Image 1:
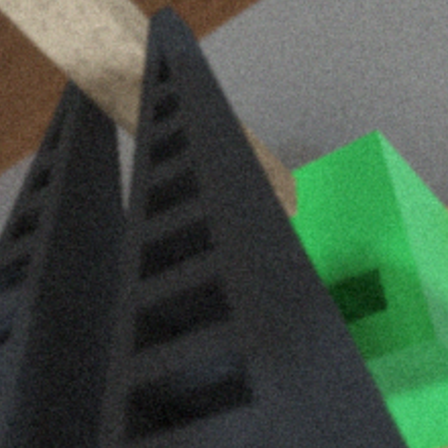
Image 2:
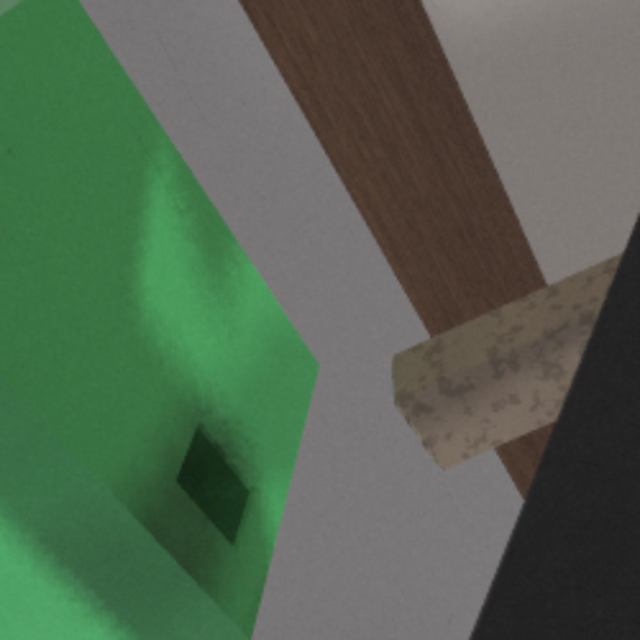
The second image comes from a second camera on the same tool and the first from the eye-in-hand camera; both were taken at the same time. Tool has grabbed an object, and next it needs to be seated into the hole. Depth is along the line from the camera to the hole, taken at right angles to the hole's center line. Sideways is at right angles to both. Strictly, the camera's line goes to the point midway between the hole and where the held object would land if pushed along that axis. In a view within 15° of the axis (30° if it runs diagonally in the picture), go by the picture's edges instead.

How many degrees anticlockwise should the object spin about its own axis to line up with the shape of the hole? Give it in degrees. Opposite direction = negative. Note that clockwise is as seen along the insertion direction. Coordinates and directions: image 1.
0
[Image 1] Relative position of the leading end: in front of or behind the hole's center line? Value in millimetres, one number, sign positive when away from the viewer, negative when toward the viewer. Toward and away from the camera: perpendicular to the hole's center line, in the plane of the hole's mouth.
1.8
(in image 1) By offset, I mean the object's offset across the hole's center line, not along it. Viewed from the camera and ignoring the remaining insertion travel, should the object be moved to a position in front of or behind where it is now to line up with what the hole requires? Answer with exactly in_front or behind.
in_front
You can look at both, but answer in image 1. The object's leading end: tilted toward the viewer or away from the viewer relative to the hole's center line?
Toward
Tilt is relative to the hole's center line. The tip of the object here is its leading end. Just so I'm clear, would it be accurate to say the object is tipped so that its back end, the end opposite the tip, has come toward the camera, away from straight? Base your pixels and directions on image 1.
No
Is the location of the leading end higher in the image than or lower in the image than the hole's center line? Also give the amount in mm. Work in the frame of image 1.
Higher, 1.0 mm
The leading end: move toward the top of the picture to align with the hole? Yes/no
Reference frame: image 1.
No
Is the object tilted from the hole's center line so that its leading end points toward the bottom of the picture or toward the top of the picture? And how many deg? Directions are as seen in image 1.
Down, 2°
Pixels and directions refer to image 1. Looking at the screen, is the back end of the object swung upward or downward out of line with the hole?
upward
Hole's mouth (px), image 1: [351, 298]
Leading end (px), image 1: [269, 213]
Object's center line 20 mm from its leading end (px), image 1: [190, 131]
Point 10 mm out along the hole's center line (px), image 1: [319, 268]
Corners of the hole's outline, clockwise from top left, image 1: [318, 289], [376, 265], [386, 307], [324, 330]
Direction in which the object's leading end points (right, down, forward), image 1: [0.67, 0.69, 0.28]
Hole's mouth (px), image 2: [218, 485]
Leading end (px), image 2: [413, 414]
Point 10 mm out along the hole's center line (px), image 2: [297, 462]
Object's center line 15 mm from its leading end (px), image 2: [534, 361]
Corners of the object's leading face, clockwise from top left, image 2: [391, 365], [430, 424], [435, 464], [394, 403]
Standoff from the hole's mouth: 24.2 mm
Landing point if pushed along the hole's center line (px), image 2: [222, 472]
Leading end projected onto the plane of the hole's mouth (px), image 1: [348, 287]
